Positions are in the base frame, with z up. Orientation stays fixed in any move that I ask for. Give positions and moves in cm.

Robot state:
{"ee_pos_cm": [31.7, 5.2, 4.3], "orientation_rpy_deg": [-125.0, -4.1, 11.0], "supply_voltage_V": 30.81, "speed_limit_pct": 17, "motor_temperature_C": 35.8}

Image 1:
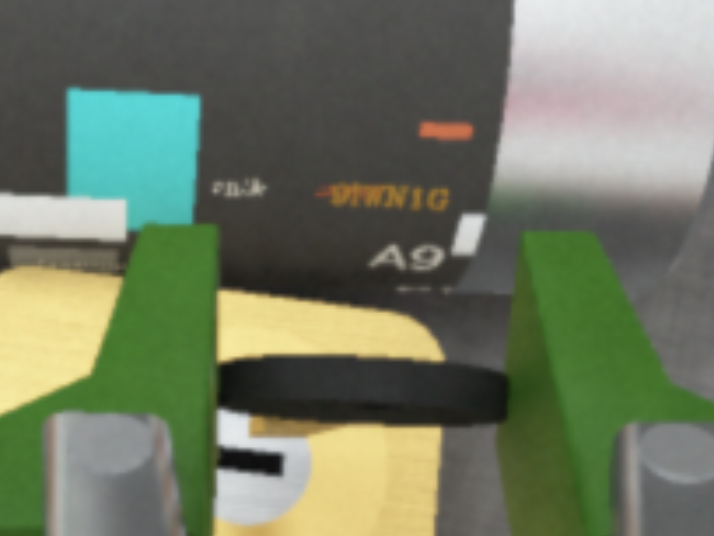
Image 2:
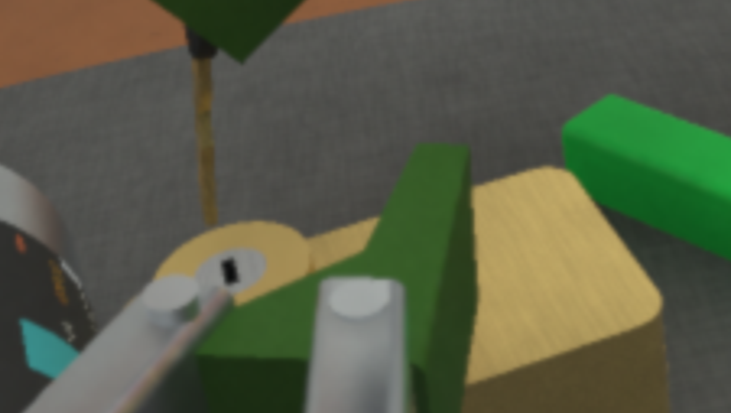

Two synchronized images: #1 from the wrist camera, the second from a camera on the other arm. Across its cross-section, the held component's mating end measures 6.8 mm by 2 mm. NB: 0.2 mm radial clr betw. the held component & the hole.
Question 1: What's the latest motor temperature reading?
35.8 C
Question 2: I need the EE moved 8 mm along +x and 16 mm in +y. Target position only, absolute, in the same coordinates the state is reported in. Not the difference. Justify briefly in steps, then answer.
Now at [31.7, 5.2, 4.3]
Move by [0.8, 1.6, 0.0]
x: 31.7 + 0.8 = 32.5
y: 5.2 + 1.6 = 6.8
z: 4.3 + 0.0 = 4.3
Answer: [32.5, 6.8, 4.3]
